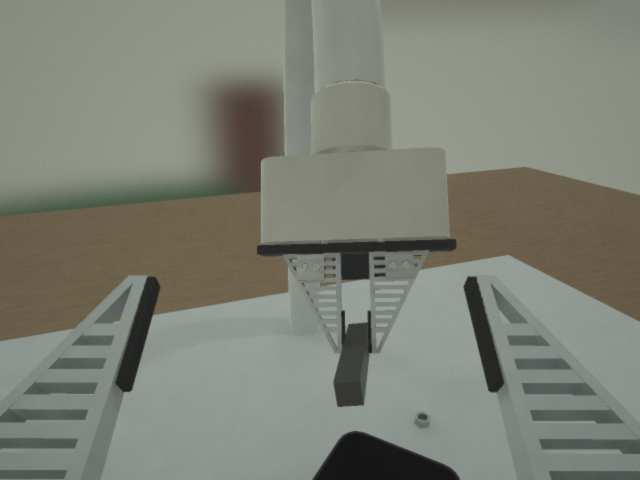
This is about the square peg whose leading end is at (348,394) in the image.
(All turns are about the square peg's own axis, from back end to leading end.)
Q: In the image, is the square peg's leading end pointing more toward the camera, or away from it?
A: toward
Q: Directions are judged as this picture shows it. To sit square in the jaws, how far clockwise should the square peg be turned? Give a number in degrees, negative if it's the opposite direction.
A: +6
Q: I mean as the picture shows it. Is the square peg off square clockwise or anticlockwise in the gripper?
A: anticlockwise
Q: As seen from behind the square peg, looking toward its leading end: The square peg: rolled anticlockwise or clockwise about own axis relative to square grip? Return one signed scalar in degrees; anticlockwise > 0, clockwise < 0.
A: -6
